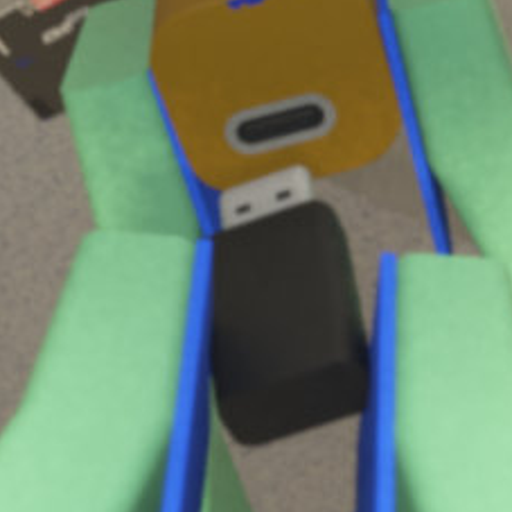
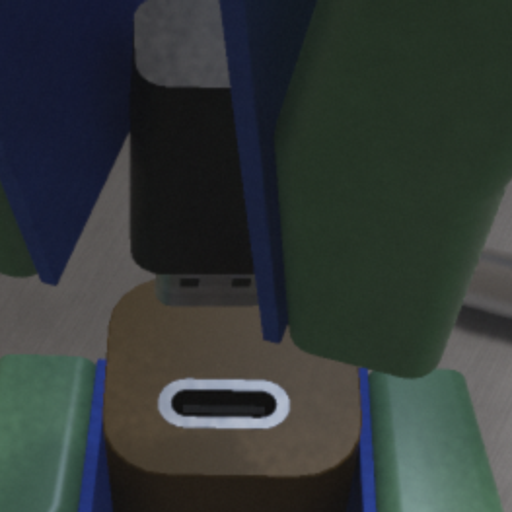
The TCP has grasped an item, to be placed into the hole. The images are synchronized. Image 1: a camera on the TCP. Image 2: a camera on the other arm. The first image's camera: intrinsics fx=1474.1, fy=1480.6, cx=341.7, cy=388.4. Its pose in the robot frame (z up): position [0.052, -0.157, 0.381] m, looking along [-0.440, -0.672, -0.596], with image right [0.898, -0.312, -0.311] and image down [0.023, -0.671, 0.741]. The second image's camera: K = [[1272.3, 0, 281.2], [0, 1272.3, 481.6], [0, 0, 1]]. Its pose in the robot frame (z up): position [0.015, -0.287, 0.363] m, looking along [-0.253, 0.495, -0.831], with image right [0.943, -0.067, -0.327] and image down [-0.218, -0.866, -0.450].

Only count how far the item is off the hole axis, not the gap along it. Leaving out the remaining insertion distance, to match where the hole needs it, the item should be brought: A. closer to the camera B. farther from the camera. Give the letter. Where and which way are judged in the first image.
B
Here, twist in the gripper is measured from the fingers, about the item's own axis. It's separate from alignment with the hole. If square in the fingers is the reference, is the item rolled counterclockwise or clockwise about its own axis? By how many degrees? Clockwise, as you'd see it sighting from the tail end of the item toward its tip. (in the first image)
counterclockwise, 23 degrees
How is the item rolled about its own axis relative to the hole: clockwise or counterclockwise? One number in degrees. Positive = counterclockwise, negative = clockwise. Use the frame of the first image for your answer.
4
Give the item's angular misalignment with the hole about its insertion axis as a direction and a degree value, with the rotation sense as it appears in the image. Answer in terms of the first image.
anticlockwise 4 deg
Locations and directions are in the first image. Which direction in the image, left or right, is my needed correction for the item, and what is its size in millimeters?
Right, 1.5 mm
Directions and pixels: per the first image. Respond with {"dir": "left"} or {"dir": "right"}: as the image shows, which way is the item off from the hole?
{"dir": "left"}
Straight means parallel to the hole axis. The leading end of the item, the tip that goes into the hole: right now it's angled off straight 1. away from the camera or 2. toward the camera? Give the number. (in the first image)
2
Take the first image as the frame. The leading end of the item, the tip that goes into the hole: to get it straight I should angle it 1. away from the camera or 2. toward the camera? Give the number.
1
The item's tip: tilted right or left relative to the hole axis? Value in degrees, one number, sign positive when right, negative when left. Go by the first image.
-5
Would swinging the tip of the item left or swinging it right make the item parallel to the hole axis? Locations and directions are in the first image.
right
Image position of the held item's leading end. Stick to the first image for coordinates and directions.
x=264, y=186
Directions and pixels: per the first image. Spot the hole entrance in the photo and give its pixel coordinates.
x=280, y=124
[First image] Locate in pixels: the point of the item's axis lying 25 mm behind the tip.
x=296, y=403
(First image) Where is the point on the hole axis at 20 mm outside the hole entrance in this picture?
x=283, y=254
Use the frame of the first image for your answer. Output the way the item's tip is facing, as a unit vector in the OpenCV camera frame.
[-0.13, -0.74, 0.66]
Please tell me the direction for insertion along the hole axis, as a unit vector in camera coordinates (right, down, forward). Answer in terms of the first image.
[-0.04, -0.67, 0.74]
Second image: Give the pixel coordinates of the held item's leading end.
x=211, y=293
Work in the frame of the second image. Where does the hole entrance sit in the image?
x=224, y=403
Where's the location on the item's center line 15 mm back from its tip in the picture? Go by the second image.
x=226, y=161
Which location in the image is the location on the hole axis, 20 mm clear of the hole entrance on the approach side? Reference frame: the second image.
x=228, y=231
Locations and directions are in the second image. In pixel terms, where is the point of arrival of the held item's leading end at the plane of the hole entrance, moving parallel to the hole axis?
x=210, y=388
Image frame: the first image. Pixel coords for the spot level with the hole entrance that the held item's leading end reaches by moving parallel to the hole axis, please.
x=264, y=113
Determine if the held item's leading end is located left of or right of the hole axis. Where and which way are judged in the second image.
left
